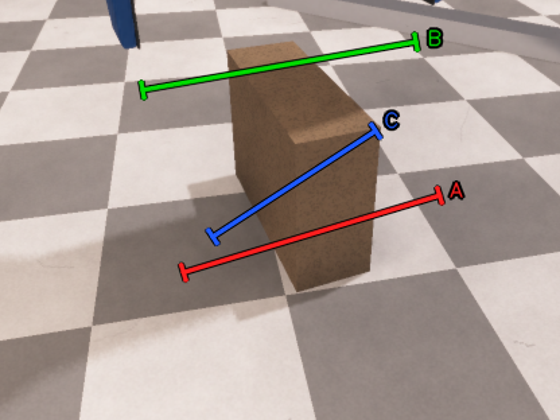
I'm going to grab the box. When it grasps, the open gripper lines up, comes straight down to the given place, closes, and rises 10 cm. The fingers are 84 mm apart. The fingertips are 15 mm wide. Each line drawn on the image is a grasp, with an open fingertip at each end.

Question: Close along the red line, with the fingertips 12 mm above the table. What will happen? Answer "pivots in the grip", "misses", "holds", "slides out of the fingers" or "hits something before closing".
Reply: holds
